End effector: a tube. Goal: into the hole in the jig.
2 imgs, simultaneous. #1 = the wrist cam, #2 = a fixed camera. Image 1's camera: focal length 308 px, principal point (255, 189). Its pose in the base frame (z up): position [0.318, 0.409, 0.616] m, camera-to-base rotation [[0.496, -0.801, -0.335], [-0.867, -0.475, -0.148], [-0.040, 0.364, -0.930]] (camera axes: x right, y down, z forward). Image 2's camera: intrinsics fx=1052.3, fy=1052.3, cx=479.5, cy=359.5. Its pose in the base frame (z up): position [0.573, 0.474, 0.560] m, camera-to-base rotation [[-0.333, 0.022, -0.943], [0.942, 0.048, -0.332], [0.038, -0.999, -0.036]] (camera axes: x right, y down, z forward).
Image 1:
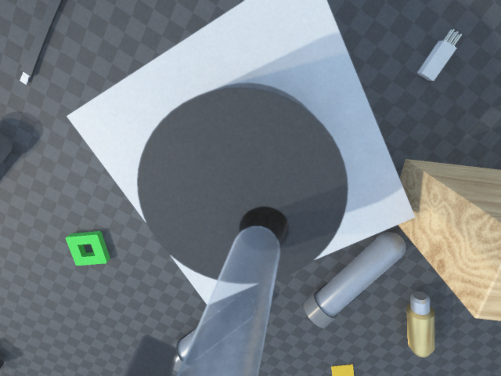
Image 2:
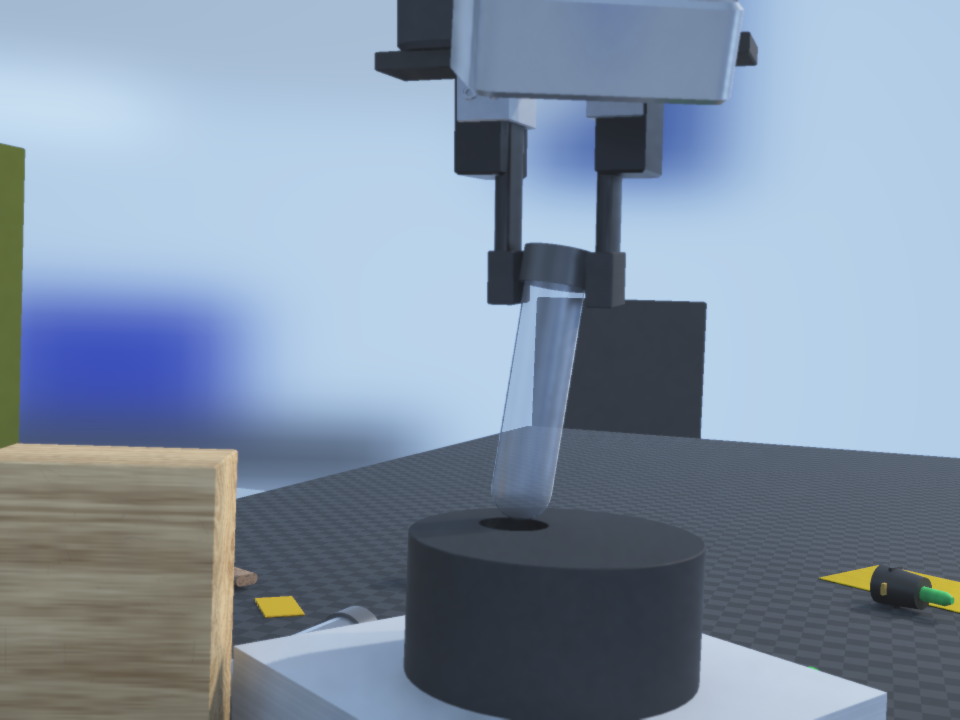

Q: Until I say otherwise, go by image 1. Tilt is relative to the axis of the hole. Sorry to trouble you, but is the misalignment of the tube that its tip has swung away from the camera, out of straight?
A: No

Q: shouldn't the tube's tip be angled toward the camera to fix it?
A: no

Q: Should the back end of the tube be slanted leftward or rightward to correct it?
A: It should be slanted rightward.

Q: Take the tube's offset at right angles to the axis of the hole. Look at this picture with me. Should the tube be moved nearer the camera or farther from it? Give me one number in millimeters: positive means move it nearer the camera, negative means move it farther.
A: +3.6 mm
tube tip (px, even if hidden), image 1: (260, 237)
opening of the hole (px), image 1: (264, 229)
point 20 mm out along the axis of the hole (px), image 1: (263, 255)
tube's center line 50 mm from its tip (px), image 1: (232, 329)
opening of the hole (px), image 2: (513, 524)
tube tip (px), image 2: (516, 519)
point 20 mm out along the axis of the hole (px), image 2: (516, 460)
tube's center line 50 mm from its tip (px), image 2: (542, 363)
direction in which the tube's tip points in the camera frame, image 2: [-0.16, 0.99, -0.03]
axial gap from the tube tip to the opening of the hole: 0.9 mm
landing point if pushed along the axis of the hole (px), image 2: (516, 521)
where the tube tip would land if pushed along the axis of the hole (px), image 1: (260, 236)

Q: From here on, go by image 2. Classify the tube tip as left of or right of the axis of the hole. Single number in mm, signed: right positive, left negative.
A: 1.0

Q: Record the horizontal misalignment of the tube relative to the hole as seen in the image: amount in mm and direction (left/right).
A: 1.0 mm right
